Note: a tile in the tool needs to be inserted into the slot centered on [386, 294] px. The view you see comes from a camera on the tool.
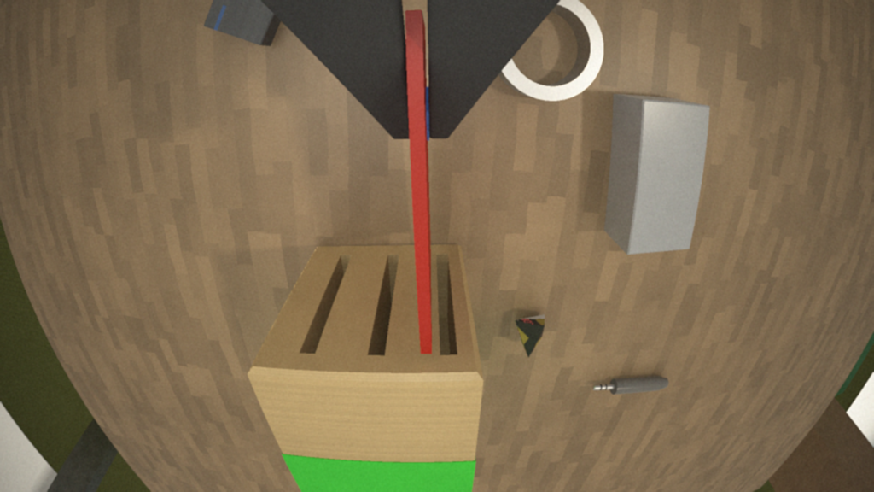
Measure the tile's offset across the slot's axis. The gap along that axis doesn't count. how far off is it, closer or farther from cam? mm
closer, 4 mm
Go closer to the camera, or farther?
Farther.
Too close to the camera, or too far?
Too close.
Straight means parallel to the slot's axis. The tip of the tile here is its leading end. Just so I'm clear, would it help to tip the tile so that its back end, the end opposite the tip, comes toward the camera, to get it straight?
No
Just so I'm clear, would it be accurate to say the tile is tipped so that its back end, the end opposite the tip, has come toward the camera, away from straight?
Yes
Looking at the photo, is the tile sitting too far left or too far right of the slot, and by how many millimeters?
Too far right, 13 mm
